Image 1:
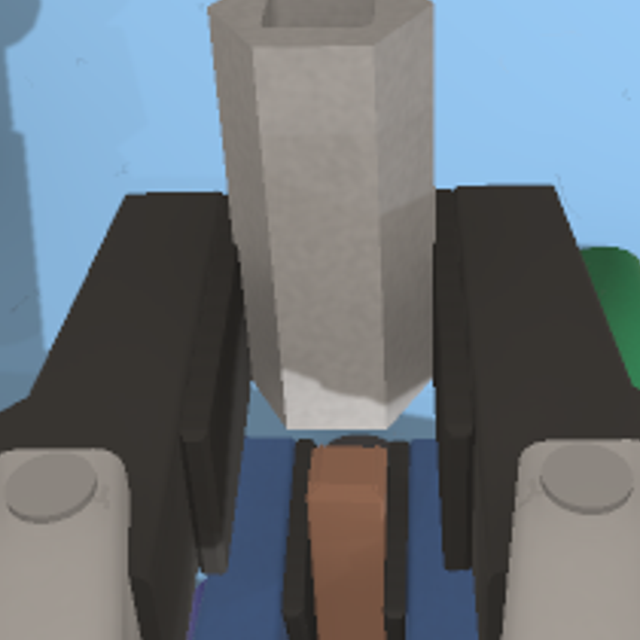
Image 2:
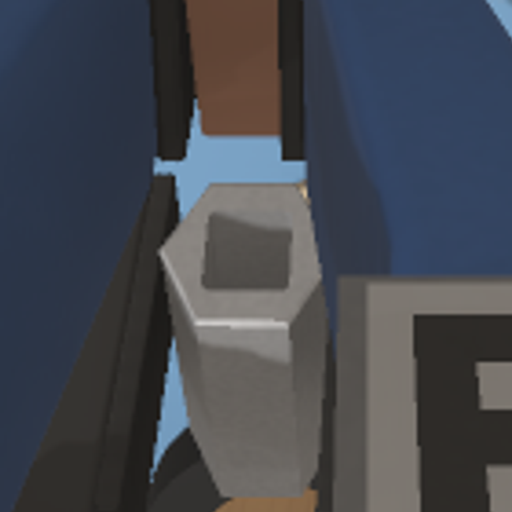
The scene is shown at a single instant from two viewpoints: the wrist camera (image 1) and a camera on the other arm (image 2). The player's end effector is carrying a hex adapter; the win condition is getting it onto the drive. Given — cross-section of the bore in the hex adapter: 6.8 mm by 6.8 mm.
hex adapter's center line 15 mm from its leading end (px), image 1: [331, 206]
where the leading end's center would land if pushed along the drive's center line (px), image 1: [348, 499]
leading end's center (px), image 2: [248, 249]
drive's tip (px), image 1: [347, 465]
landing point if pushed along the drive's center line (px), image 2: [239, 153]
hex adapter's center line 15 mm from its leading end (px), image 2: [257, 346]
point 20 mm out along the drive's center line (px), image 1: [336, 267]

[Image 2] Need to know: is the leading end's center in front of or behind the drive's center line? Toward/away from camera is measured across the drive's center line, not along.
in front

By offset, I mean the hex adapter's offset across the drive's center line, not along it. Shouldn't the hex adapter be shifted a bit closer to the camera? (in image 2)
No
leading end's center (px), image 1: [341, 377]

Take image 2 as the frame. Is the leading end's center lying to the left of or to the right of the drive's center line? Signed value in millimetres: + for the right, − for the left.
-1

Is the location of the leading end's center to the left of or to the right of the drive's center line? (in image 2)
left
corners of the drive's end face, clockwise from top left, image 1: [318, 442], [380, 443], [377, 488], [312, 487]
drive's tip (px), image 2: [247, 108]
